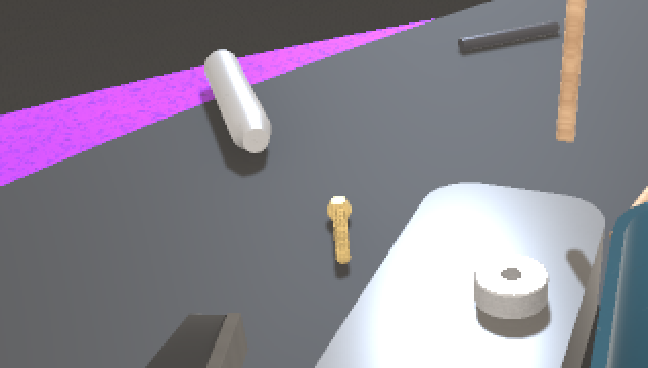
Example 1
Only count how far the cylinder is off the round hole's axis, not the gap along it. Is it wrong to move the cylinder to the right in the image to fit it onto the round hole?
Yes

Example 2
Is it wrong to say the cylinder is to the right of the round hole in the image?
No

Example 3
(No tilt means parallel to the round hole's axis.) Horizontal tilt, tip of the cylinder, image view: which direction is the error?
Left

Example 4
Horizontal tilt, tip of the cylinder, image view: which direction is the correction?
Right

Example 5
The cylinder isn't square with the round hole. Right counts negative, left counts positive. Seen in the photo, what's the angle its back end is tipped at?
-2°

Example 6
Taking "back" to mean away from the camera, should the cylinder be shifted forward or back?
forward

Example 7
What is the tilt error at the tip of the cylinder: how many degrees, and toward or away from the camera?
27° toward the camera
